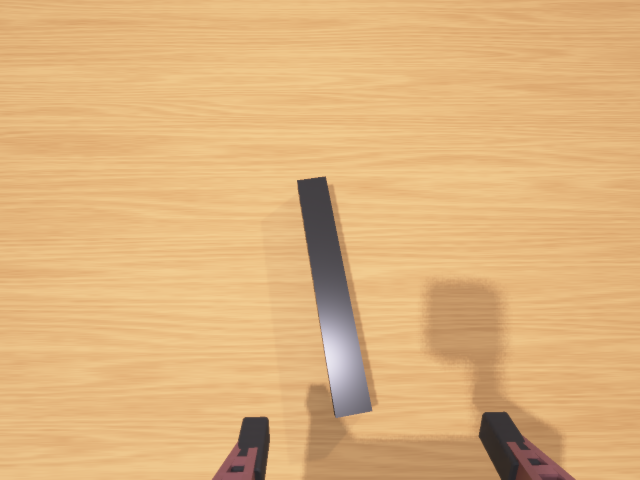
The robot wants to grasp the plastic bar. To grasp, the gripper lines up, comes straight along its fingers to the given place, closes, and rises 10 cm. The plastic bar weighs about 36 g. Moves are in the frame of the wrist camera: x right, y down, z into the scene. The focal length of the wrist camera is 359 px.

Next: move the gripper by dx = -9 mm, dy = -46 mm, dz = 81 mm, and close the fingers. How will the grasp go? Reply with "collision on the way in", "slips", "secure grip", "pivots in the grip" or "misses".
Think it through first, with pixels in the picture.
Open fingertips: [274, 279] and [404, 277]
Their height above the table: 7 mm
Way in: clear.
The fingers overlap it by 16 mm from their tips.
Width at the pads: 19 mm
Once gripped, the pads press on it about 5° from head-on.
Weight: about 36 g
Center of mass: [329, 285]
The pads can hold that.
Answer: secure grip
